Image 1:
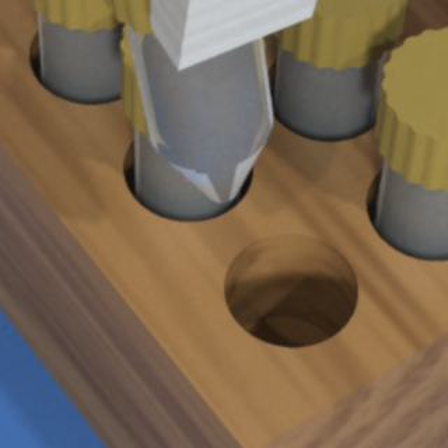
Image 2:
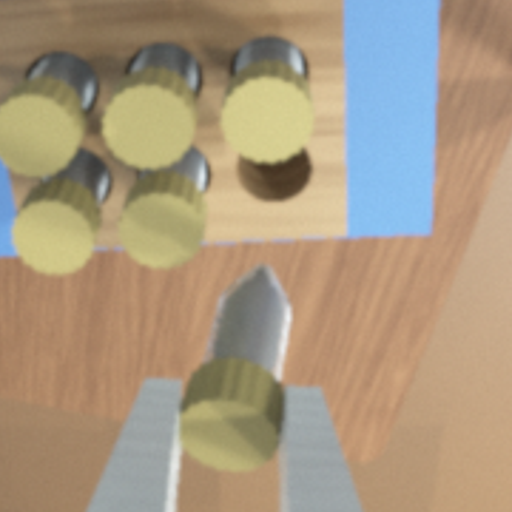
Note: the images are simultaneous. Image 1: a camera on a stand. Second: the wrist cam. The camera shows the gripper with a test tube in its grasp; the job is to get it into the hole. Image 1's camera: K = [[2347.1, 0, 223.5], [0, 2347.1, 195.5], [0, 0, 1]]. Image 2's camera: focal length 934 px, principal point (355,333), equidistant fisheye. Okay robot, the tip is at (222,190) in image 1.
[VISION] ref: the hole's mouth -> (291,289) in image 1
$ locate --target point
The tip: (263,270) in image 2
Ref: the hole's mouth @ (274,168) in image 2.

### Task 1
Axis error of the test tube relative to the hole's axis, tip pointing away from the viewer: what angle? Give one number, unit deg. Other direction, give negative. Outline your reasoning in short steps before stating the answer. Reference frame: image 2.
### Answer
If it were straight, the test tube would be seen about 32° from end-on
It's seen about 38° from end-on
Its rear end leans 38 - 32 = 6° away from the viewer, so its tip points toward the viewer
=> -6
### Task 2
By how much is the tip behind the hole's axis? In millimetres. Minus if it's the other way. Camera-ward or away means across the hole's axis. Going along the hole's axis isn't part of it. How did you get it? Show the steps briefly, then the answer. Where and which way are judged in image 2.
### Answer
Image 2: tip at (263,270), hole at (274,168)
Image 1: tip at (222,190), hole at (291,289)
Let g be the gap along the axis, d the offset away from image 2's camera, and s the offset to the right in image 2
s ≈ -2.0 mm
In image 2 it looks 20.3 mm out along the axis: 0.43 g + 0.9 d + 0.01 s = 20.3
In image 1 it looks 10.4 mm out along the axis: 0.53 g - 0.51 d - 0.67 s = 10.4
Solving: g = 26.6 mm, d = 9.9 mm
=> 9.9
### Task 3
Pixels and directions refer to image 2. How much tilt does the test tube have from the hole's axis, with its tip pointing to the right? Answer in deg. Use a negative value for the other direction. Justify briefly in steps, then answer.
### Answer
Tip at (263,270)
30 mm back along its center line: (241,371)
If it were straight, that would be at (261,361)
The difference has a component of 20.4 px to the left
At about 5.7 px/mm, that's 20.4 / 5.7 = 3.6 mm
Its rear end leans asin(3.6 / 30) = 7° that way, so its tip points to the right
=> 7
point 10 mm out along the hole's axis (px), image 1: (295,245)
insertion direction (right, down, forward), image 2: [-0.07, -0.58, 0.81]
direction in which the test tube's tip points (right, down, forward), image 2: [0.06, -0.65, 0.76]
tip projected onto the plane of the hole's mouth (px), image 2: (264,208)
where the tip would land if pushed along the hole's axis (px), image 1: (215,311)
